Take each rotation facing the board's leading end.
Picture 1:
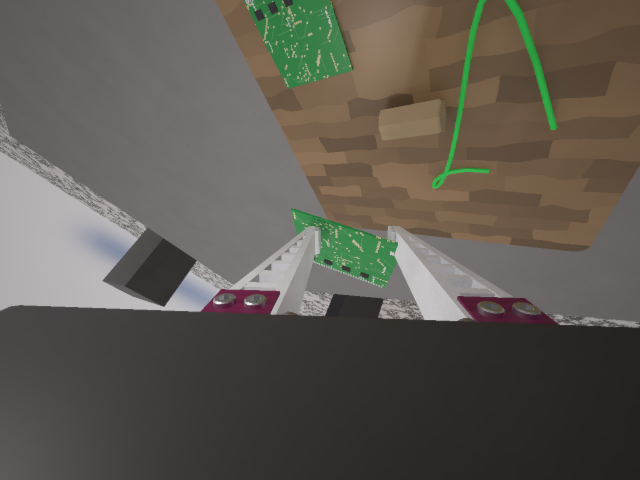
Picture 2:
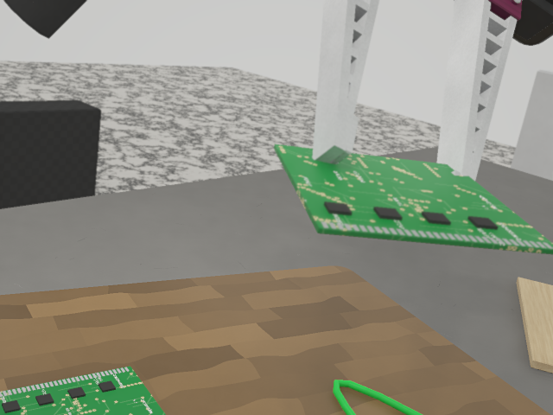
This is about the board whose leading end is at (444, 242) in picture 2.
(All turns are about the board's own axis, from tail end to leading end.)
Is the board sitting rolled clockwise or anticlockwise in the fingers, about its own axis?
Anticlockwise
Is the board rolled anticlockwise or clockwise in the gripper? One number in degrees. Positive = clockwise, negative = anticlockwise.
-19.9
